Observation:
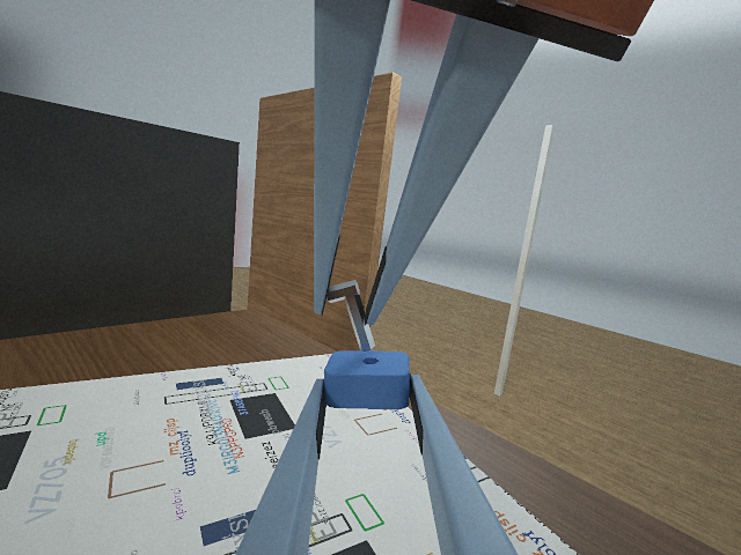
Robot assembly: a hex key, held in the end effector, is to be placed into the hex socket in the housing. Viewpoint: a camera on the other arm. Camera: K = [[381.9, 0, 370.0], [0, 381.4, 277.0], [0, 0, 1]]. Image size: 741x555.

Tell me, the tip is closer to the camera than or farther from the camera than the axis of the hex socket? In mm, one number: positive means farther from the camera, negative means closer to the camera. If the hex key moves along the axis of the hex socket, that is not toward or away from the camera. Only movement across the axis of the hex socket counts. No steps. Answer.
7.2
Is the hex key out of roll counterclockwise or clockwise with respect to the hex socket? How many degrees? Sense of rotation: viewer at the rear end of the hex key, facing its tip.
Hard to tell from this view: probably between 27.0° clockwise and 7.0° counterclockwise. A closer look or another angle would help.
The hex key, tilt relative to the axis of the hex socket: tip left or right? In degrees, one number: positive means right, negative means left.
15.6
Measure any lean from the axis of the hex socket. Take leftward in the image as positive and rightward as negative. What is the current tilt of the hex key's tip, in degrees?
-15.6°
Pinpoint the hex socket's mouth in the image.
(370, 360)
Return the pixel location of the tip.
(368, 348)
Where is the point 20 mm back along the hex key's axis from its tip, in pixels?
(356, 310)
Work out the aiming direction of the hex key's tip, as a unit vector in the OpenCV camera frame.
[0.29, 0.95, 0.15]
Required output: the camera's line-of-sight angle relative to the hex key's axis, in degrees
71.5
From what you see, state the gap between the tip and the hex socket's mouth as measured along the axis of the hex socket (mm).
3.3
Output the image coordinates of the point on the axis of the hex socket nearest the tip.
(370, 354)
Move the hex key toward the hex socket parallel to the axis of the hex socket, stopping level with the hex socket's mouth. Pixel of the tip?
(368, 355)
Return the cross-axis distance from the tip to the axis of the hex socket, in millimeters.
7.3
